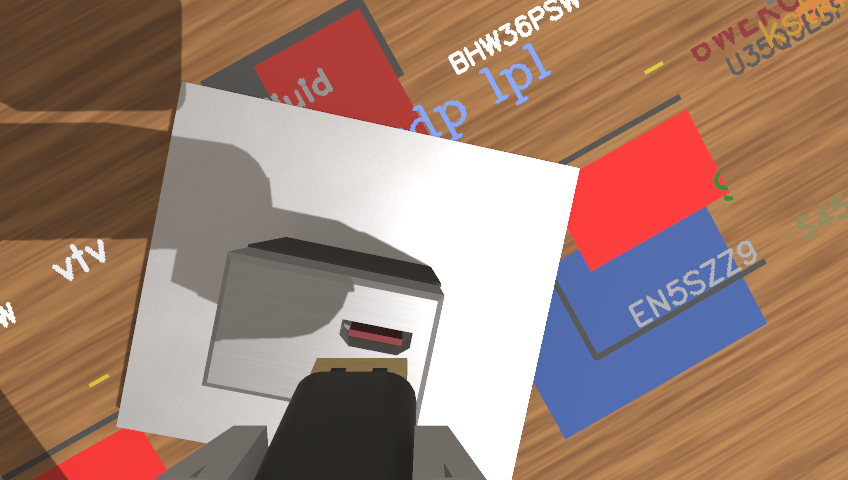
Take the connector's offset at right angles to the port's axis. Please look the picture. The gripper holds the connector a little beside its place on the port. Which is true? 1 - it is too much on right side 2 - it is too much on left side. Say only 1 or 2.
2
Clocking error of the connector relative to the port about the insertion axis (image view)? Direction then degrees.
CCW 12.1 deg
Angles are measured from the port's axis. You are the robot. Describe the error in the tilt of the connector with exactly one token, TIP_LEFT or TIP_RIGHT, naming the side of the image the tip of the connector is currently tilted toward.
TIP_RIGHT
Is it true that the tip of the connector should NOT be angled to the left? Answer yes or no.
no
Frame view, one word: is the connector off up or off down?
up
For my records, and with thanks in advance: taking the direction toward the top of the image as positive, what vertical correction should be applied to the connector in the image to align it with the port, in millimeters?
-1.0 mm
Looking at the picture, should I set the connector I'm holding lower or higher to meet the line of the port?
lower
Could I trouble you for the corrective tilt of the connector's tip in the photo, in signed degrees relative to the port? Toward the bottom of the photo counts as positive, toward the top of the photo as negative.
+10.9°
